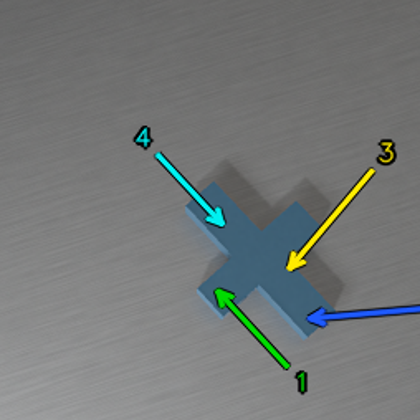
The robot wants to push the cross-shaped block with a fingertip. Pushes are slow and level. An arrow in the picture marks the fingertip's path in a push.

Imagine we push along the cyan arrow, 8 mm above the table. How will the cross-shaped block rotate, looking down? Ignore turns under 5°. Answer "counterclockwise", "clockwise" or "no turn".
no turn
